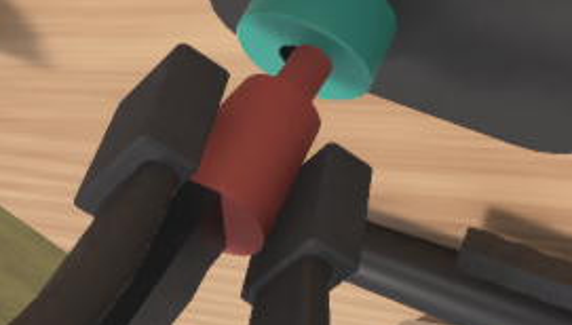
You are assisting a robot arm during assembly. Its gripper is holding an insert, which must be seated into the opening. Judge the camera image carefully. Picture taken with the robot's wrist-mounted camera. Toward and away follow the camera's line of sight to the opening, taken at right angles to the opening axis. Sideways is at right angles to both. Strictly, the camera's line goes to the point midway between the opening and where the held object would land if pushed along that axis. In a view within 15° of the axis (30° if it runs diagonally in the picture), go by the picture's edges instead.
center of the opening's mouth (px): [302, 60]
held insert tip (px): [314, 59]
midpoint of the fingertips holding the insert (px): [249, 136]
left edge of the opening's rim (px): [280, 50]
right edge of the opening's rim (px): [324, 71]
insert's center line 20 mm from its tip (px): [228, 181]
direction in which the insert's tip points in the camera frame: [0.36, -0.64, 0.68]
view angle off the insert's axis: 55°
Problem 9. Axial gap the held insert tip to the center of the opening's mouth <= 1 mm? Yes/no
yes
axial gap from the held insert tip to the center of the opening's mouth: 1 mm
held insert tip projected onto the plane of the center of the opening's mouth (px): [316, 54]
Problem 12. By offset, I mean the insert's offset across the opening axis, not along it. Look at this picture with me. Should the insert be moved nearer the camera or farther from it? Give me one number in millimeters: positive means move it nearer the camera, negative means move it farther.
-3 mm
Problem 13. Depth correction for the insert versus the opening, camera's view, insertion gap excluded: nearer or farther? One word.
farther
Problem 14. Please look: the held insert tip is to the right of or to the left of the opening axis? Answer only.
right
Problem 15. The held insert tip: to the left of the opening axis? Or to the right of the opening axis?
right
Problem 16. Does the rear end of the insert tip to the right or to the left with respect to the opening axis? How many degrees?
7° left
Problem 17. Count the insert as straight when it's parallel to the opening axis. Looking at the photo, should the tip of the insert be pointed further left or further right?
It should be pointed further left.
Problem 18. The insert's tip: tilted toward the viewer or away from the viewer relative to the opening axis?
away
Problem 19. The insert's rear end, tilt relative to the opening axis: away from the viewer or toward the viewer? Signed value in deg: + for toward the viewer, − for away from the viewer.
8
